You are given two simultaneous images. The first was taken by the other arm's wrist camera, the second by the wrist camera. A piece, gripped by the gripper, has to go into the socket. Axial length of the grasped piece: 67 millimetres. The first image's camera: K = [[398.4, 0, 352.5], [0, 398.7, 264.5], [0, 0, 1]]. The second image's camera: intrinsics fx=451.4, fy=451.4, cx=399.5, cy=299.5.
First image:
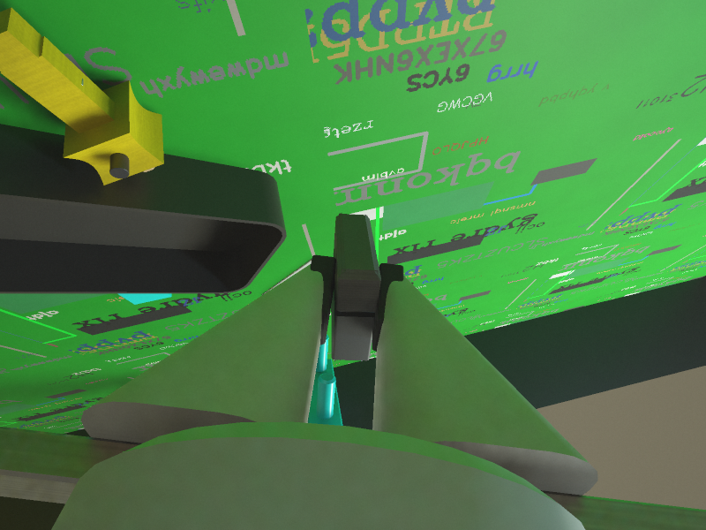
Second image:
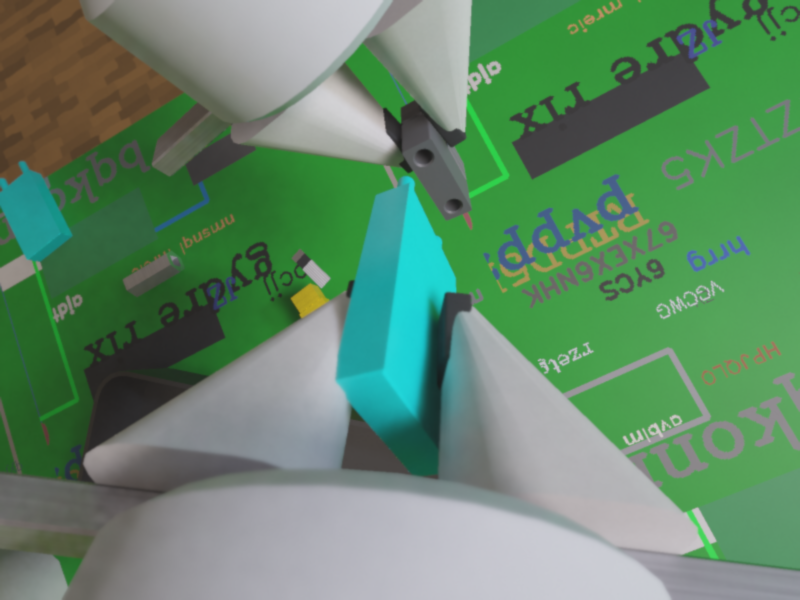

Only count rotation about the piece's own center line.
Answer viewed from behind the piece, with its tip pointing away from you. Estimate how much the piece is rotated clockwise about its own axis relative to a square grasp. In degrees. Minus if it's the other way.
-30
